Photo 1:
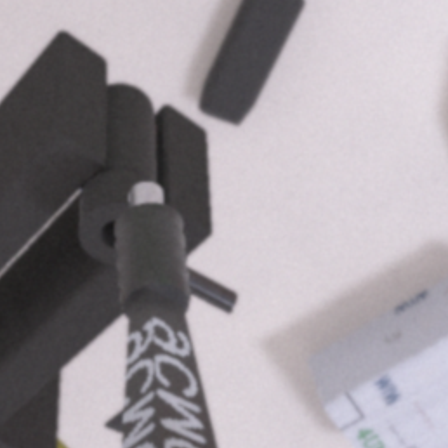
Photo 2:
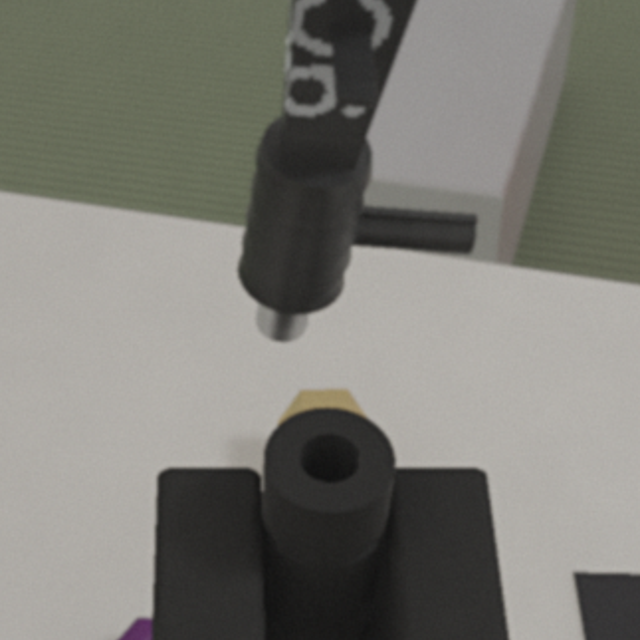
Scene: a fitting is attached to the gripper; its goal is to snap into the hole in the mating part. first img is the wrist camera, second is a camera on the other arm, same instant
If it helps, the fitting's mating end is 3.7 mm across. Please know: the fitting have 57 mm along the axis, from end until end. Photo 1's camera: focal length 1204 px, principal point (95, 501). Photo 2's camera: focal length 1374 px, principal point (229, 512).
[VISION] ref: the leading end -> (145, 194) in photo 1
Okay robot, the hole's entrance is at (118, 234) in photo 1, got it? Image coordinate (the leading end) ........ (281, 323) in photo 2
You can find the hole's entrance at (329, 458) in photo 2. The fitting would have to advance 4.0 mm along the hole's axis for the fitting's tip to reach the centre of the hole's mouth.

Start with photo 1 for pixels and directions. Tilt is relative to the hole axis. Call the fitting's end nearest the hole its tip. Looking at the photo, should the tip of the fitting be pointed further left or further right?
It should be pointed further right.
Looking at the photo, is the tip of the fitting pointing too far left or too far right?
It's pointing too far left.
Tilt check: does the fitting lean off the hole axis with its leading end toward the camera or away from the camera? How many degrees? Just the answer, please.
5° toward
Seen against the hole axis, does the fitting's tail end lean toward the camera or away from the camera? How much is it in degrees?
5° away
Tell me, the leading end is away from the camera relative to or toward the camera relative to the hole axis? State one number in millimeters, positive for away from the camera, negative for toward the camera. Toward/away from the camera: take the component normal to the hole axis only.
-9
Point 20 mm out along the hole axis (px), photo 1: (117, 360)
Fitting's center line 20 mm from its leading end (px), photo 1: (159, 338)
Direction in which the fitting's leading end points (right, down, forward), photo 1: [-0.05, -0.84, 0.53]
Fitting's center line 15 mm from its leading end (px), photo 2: (314, 158)
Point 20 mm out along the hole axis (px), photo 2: (351, 240)
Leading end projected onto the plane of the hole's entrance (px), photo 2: (279, 361)
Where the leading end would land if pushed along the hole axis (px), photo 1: (145, 170)
